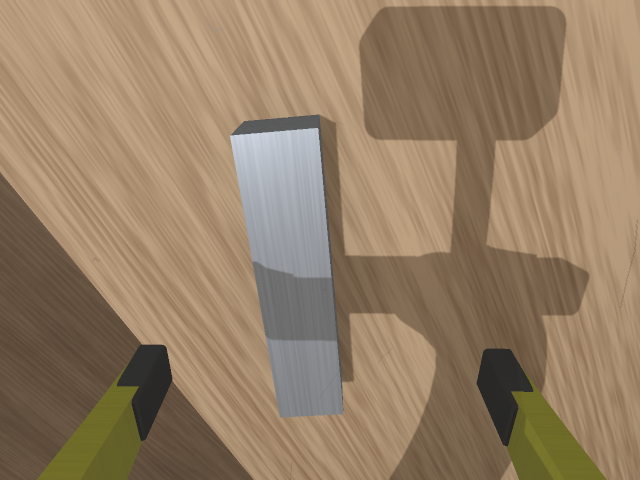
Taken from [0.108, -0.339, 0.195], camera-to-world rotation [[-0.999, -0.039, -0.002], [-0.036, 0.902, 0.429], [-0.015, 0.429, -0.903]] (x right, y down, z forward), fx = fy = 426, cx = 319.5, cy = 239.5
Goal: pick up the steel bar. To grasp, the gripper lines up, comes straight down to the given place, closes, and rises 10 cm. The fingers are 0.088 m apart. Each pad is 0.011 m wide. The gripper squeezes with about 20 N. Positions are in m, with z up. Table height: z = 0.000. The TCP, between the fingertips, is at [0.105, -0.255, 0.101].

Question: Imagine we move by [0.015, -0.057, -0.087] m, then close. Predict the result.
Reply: It slips out as the fingers close.
